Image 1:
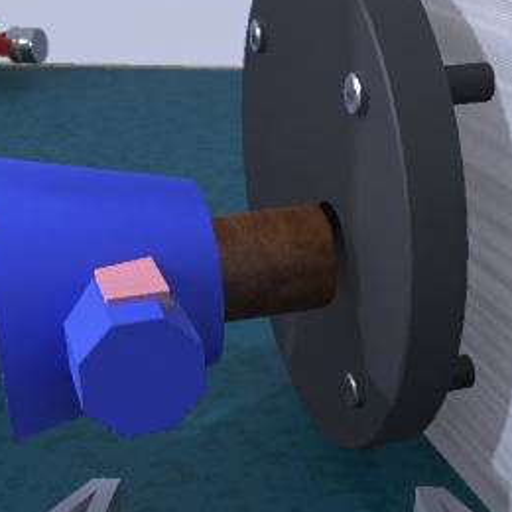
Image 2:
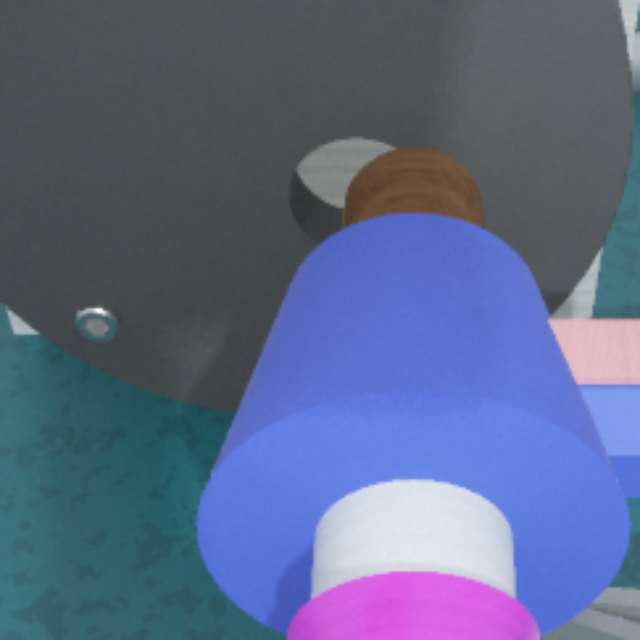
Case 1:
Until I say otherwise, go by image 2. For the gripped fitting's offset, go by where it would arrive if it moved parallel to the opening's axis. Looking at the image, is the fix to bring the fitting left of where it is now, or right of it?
The fix is to bring it left.

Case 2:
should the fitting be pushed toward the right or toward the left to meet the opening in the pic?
toward the left

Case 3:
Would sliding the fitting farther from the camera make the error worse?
No
